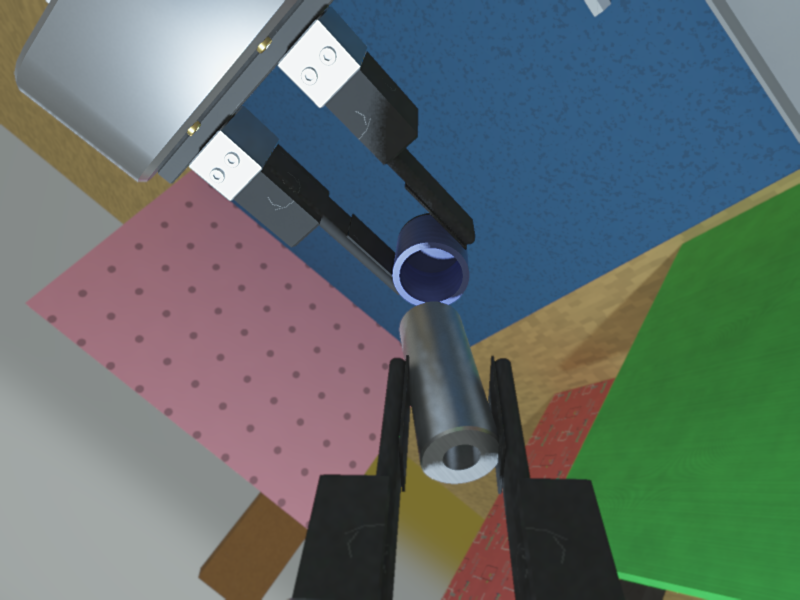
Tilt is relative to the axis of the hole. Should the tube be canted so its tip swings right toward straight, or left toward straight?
Right
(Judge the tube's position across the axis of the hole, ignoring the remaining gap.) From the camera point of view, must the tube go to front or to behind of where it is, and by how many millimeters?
To front, 6.3 mm
